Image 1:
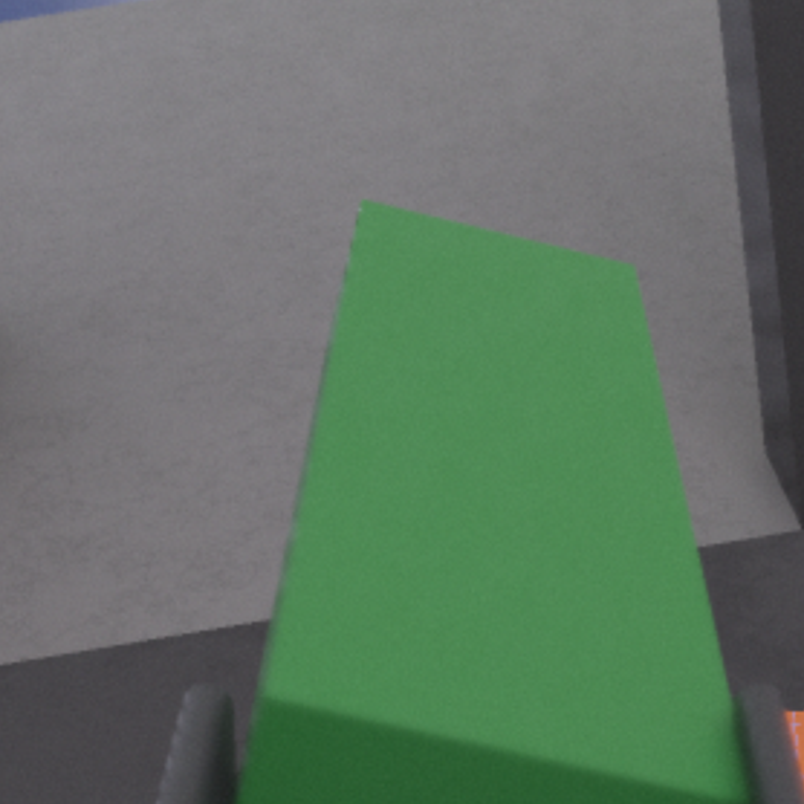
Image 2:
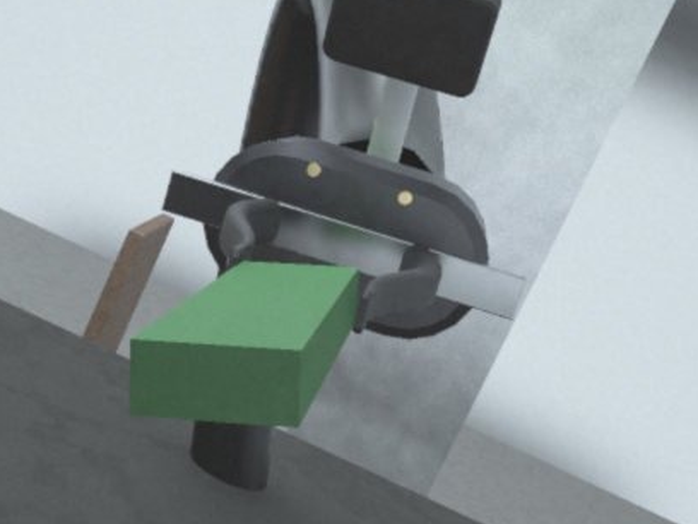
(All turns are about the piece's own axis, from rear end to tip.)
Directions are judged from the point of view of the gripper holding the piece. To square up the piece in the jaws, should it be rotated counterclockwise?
yes
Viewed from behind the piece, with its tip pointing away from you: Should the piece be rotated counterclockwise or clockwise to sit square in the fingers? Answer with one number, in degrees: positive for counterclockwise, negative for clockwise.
+14.3
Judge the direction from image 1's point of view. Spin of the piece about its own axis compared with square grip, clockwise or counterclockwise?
clockwise
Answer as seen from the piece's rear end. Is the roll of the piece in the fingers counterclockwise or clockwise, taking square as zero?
clockwise
